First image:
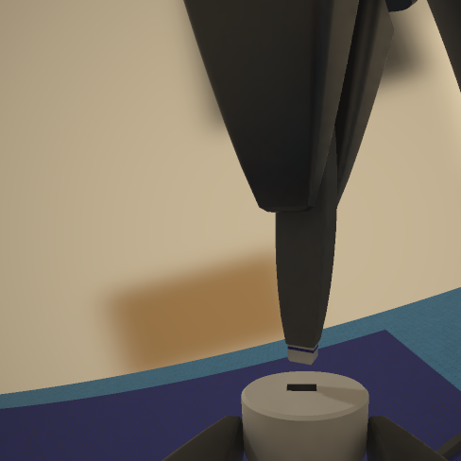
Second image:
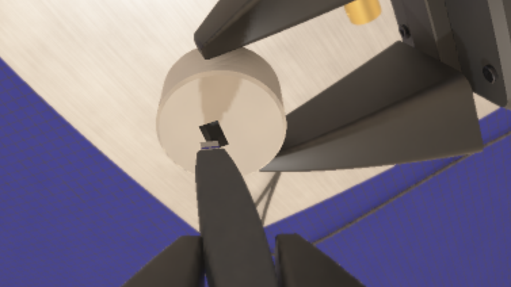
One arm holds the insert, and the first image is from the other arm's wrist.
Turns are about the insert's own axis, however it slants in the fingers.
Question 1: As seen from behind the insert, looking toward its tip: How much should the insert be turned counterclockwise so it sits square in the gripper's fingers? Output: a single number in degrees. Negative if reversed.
-1.2
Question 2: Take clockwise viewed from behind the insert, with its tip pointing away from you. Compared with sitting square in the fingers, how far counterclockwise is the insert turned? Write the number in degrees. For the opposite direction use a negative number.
1.2
